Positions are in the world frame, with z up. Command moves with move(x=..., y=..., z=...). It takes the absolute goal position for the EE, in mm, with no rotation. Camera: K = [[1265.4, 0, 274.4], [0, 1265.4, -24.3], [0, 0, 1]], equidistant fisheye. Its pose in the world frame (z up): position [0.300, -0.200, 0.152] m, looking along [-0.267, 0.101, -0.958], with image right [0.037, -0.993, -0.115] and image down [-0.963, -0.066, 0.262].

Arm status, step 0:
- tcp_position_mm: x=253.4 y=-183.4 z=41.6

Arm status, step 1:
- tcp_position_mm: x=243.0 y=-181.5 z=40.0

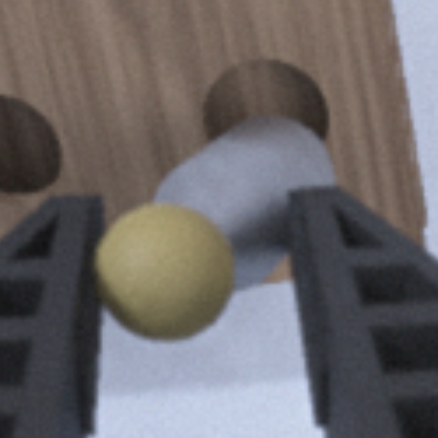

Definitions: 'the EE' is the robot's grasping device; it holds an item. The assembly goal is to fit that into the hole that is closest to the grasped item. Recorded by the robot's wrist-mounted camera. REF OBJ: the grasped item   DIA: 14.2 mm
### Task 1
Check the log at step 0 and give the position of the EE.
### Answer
x=253.4 y=-183.4 z=41.6
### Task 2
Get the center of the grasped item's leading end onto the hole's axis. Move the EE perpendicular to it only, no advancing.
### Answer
move(x=246.6, y=-179.4, z=40.0)
